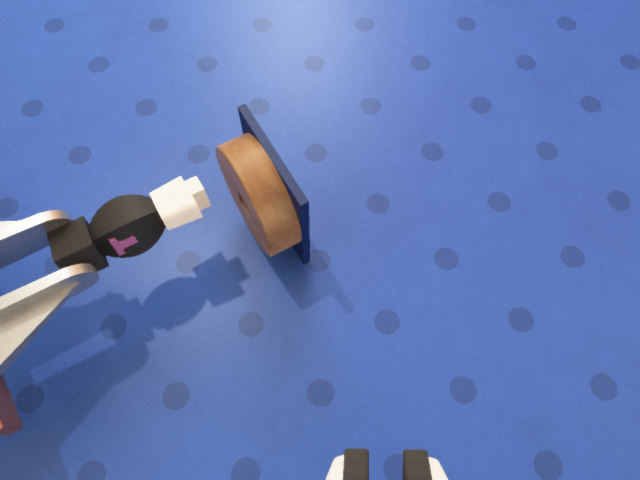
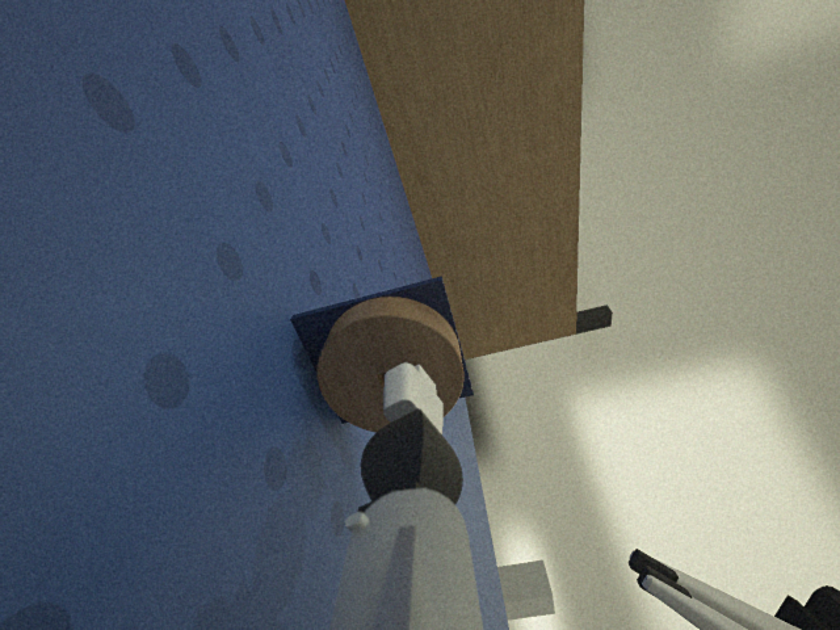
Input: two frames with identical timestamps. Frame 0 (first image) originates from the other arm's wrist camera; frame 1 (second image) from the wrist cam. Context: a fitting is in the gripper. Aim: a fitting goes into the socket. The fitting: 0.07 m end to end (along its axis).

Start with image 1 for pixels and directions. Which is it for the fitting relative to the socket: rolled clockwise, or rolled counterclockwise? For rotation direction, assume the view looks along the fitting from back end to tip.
counterclockwise
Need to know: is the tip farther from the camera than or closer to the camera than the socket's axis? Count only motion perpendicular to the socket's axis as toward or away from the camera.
closer
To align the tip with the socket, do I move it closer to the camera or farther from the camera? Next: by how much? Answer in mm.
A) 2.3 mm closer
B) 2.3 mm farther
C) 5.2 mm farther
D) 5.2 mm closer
C
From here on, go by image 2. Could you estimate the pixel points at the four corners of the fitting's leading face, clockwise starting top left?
[394, 377], [418, 364], [434, 384], [410, 396]
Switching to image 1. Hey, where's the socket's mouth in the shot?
[243, 204]
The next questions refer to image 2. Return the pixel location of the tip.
[414, 380]
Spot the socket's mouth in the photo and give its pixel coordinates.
[394, 382]
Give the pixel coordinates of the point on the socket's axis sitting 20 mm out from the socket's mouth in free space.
[390, 416]
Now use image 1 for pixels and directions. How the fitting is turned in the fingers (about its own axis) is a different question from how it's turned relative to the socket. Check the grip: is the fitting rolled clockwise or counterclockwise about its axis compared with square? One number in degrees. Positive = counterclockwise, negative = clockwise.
24.1
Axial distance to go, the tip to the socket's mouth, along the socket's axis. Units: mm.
14.8 mm
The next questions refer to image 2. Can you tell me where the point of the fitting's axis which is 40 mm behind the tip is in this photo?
[412, 472]
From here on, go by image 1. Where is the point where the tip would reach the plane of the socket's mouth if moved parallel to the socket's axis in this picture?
[232, 177]
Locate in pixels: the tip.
[203, 190]
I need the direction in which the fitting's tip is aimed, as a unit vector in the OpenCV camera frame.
[0.86, -0.45, 0.22]
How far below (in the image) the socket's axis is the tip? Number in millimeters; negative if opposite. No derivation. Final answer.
-14.0
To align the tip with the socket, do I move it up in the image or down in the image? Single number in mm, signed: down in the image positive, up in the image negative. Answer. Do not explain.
14.0
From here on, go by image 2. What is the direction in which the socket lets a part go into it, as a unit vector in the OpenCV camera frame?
[0.00, -0.46, 0.89]
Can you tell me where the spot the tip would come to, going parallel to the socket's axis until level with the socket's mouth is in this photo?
[415, 357]
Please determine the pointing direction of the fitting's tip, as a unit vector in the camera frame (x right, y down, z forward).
[0.00, -0.46, 0.89]
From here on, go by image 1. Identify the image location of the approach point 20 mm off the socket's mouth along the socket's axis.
[206, 222]
